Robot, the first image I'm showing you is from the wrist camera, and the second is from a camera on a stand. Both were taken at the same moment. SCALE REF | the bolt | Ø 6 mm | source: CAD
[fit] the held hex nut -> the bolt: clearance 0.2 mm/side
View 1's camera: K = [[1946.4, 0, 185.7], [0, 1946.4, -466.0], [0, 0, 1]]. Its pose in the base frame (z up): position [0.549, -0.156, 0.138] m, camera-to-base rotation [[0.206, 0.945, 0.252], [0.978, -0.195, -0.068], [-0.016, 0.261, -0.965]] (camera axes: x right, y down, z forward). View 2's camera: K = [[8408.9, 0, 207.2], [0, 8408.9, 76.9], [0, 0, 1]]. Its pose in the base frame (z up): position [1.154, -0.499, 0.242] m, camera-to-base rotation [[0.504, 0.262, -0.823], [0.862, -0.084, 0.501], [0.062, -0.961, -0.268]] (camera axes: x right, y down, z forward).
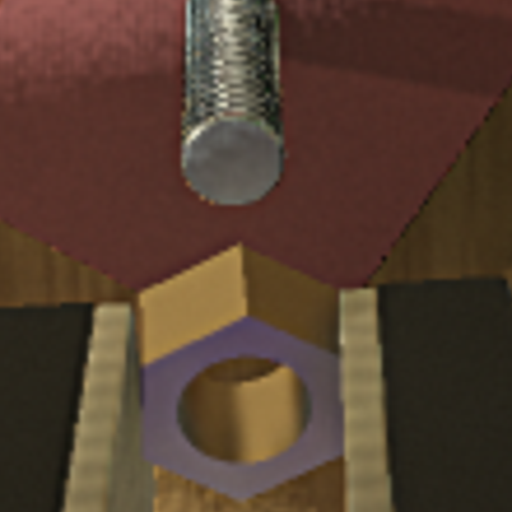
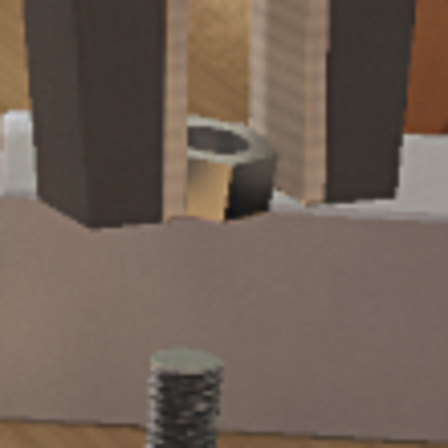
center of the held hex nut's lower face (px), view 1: [236, 332]
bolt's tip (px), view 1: [233, 162]
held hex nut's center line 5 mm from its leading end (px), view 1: [244, 408]
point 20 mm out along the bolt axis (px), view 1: [236, 410]
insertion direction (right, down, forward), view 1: [0.02, -0.26, 0.97]
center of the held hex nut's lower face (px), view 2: [201, 200]
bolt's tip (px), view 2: [186, 359]
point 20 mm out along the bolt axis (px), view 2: [202, 117]
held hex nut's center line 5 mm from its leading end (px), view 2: [210, 141]
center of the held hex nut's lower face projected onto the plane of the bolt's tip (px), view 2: [190, 362]
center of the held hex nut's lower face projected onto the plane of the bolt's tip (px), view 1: [234, 175]
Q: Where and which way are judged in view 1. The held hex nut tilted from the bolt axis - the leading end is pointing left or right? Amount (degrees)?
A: 3° left
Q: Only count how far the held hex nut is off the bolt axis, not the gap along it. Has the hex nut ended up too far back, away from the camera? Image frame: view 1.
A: Yes
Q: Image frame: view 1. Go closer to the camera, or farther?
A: Closer.
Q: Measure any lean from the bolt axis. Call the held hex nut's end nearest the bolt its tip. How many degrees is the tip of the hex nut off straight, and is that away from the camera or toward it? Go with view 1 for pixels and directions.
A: 5°, toward the camera
